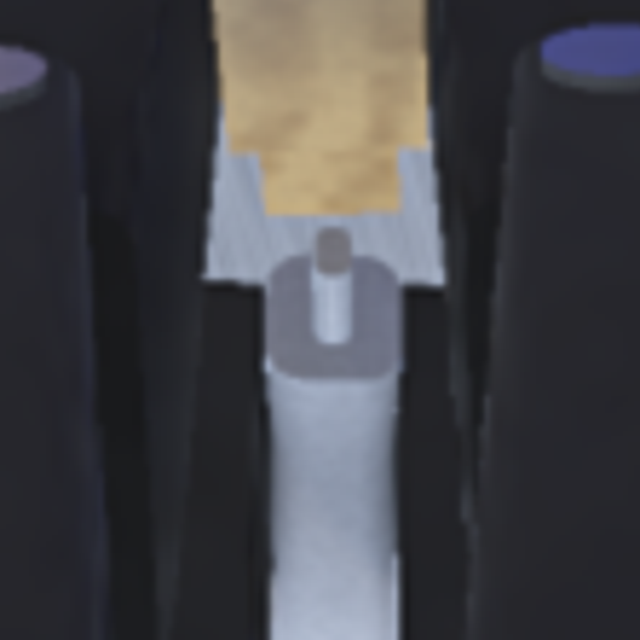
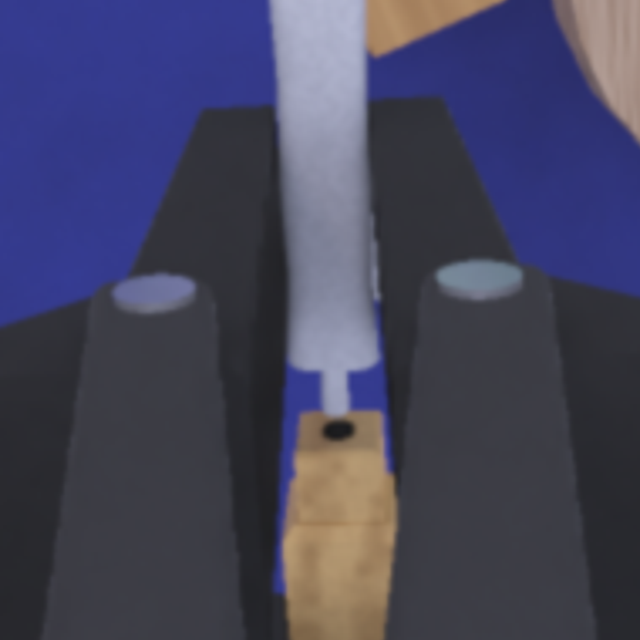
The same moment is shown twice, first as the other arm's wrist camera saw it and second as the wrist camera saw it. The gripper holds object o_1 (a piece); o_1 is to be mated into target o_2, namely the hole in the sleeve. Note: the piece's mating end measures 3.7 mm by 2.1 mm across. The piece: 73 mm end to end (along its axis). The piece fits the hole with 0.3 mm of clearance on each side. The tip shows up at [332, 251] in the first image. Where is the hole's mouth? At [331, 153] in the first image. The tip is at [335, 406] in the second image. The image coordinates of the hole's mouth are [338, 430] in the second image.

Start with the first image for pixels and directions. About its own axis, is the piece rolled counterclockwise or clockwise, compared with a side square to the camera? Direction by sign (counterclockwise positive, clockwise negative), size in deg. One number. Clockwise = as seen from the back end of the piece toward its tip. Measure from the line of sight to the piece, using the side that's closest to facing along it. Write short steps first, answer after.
Across its tip, its midline runs from [312, 250] to [352, 251]
Square to the camera, that would run from [312, 251] to [352, 251]
So it's rolled about 1° counterclockwise
Answer: 1

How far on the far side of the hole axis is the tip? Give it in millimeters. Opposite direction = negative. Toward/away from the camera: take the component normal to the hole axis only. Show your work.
The first image: tip at [332, 251], hole at [331, 153]
The second image: tip at [335, 406], hole at [338, 430]
Let g be the gap along the axis, d the offset away from the first image's camera, and s the offset to the right in the first image
s ≈ -0.2 mm
In the first image it looks 5.1 mm out along the axis: 0.63 g - 0.77 d = 5.1
In the second image it looks 1.9 mm out along the axis: 0.91 g + 0.41 d + 0.04 s = 1.9
Solving: g = 3.7 mm, d = -3.6 mm
Answer: -3.6

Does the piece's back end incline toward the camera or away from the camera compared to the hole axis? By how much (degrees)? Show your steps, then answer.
Tip at [332, 251]
30 mm back along its center line: [335, 592]
If it were straight, that would be at [353, 569]
The difference has a component of 22.4 px toward the camera
At about 15.22 px/mm, that's 22.4 / 15.22 = 1.5 mm
Its back end leans asin(1.5 / 30) = 3° that way, so its tip points away from the camera
Answer: 3° toward

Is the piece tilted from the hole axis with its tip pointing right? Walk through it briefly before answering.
Tip at [332, 251]
30 mm back along its center line: [335, 592]
If it were straight, that would be at [353, 569]
The difference has a component of 19.4 px left
At about 16.89 px/mm, that's 19.4 / 16.89 = 1.1 mm
Its back end leans asin(1.1 / 30) = 2° that way, so its tip points right
Answer: Yes

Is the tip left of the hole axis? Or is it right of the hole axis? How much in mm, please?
0.2 mm left
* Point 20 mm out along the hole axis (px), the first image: [345, 379]
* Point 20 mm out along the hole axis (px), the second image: [320, 206]
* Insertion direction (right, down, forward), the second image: [0.10, 0.98, 0.18]
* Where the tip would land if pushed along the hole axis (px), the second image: [338, 447]
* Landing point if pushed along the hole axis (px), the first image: [329, 206]

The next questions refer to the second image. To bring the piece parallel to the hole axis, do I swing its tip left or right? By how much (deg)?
2° right

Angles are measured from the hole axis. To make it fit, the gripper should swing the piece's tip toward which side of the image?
Right
